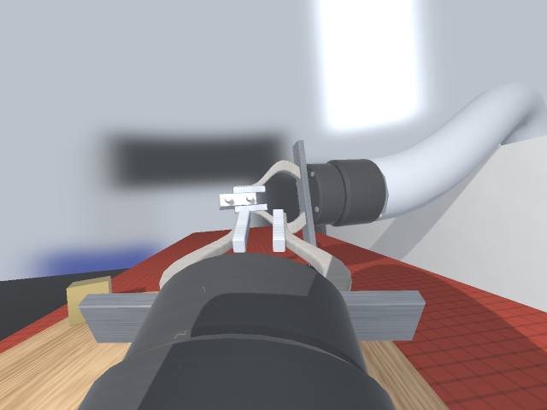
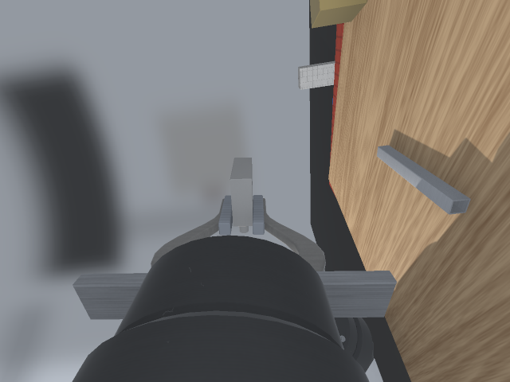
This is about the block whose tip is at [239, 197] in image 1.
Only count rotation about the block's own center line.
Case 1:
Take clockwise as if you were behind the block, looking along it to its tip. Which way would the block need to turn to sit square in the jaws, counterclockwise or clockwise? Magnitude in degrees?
clockwise, 1 degree

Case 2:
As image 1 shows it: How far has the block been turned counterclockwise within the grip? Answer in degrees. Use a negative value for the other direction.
-1
